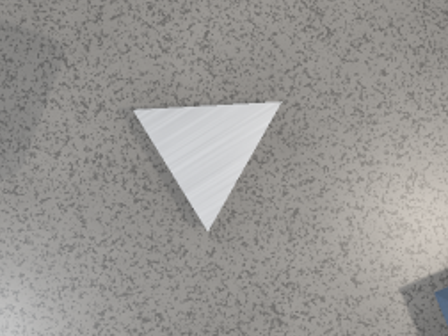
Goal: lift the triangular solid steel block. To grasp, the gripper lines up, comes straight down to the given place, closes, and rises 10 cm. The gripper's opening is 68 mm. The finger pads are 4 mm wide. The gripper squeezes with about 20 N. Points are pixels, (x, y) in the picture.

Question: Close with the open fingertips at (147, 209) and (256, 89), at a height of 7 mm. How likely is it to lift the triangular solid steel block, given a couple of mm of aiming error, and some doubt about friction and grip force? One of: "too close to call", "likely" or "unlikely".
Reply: too close to call
